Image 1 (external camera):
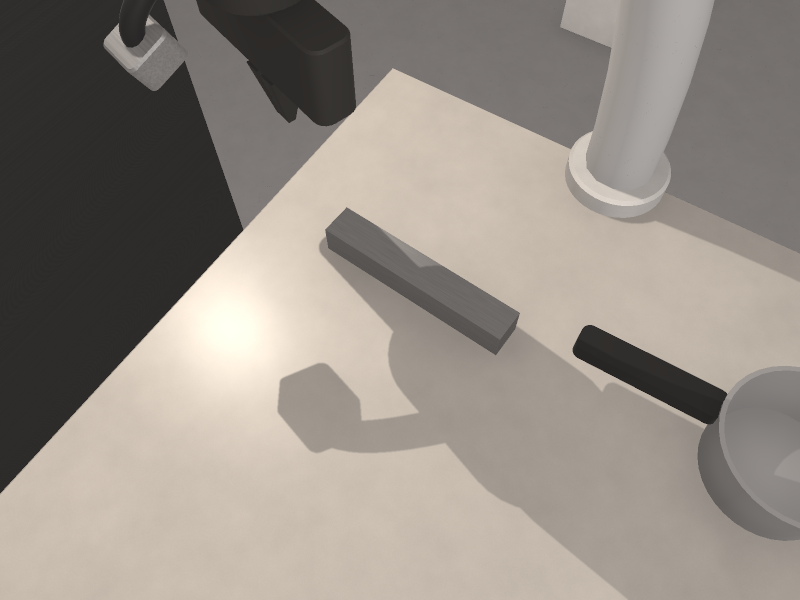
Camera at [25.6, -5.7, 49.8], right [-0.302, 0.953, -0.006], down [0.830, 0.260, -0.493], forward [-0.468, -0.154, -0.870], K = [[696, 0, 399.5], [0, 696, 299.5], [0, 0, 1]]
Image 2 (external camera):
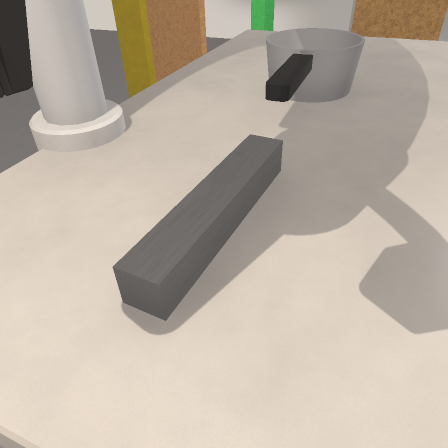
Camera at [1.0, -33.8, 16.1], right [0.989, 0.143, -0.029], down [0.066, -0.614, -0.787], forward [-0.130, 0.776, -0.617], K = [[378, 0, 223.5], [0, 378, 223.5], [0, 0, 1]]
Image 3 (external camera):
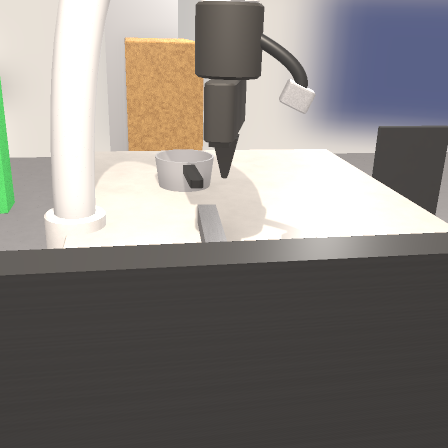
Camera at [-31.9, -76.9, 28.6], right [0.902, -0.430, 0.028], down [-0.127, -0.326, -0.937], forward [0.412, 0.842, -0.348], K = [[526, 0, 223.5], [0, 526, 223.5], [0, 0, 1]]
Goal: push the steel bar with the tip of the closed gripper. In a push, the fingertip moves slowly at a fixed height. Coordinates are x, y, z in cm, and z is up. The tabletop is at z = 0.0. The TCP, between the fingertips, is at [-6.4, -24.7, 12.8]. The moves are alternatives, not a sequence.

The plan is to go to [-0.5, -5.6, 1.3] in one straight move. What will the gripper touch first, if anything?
The steel bar

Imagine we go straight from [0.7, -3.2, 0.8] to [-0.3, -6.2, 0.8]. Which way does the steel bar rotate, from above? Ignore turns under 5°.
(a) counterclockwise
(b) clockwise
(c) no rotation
c

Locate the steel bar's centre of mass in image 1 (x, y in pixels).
[418, 278]

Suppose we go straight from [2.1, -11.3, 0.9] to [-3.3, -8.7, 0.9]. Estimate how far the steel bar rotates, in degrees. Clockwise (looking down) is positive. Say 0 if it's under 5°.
-27

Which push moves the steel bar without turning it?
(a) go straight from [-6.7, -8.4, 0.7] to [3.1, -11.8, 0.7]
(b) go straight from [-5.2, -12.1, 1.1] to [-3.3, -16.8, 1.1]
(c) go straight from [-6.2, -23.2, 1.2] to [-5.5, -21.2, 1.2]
(c)

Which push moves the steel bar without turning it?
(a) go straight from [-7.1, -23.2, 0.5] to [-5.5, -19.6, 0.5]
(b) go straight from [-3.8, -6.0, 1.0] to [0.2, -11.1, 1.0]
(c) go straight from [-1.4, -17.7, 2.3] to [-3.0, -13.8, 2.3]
(a)
